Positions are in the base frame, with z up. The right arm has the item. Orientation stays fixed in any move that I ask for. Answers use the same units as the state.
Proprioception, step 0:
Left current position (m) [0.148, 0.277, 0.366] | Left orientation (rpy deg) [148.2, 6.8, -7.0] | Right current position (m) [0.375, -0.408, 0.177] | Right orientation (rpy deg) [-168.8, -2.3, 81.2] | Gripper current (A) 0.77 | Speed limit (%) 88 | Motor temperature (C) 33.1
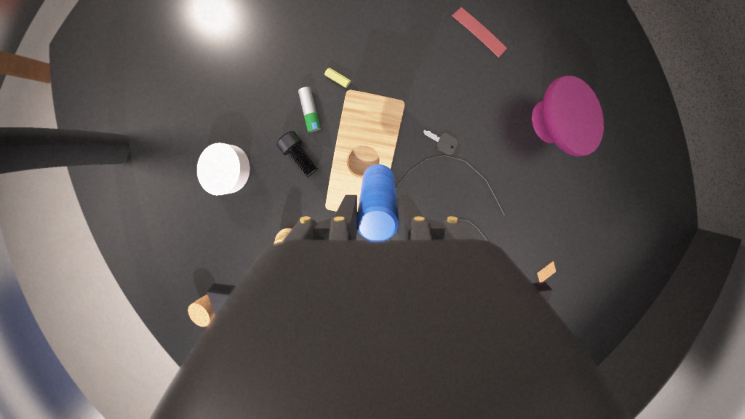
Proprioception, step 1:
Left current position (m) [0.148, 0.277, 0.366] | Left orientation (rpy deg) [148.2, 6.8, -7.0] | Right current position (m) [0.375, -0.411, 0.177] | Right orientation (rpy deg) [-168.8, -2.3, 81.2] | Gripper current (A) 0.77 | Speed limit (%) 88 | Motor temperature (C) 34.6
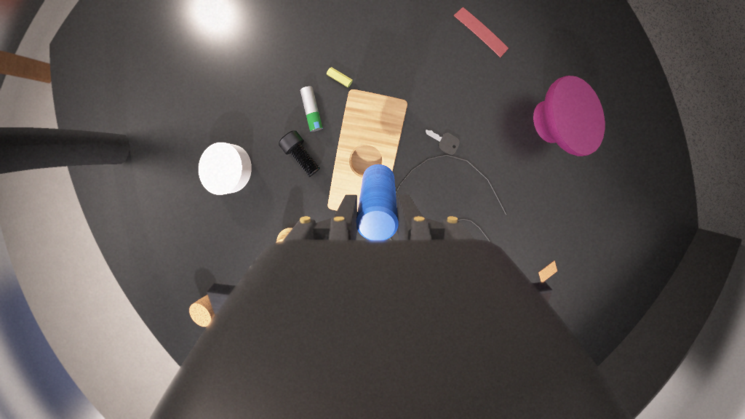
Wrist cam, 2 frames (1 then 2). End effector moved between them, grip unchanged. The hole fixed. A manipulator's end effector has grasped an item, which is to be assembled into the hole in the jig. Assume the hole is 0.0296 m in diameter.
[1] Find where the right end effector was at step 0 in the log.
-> [0.375, -0.408, 0.177]
